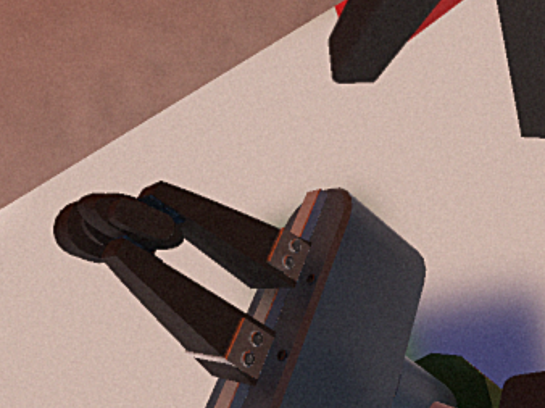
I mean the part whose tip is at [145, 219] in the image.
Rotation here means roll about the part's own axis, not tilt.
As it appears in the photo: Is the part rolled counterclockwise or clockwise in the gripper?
counterclockwise
